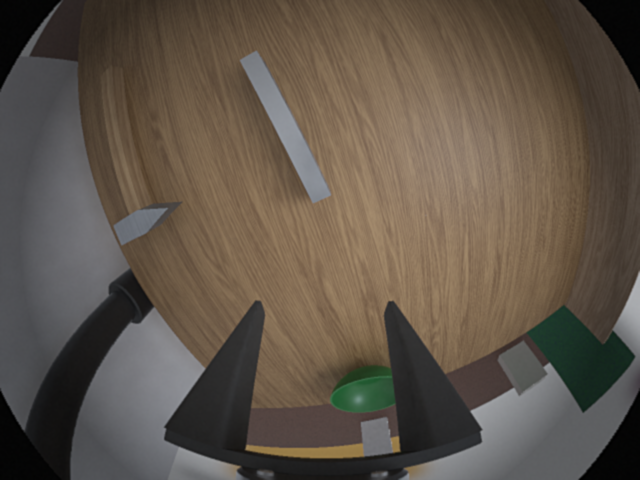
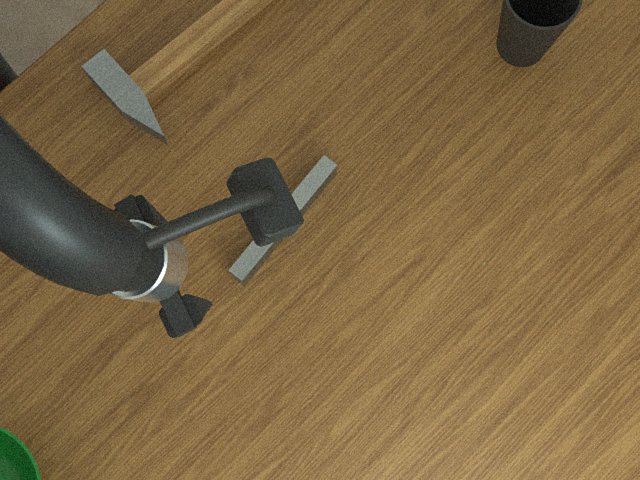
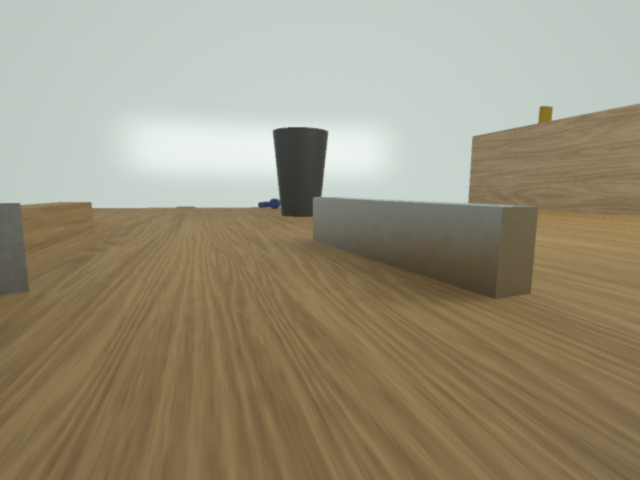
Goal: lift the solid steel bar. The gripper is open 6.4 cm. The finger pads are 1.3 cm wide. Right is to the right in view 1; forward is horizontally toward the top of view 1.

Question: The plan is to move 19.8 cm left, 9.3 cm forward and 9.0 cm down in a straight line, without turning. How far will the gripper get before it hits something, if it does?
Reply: All the way
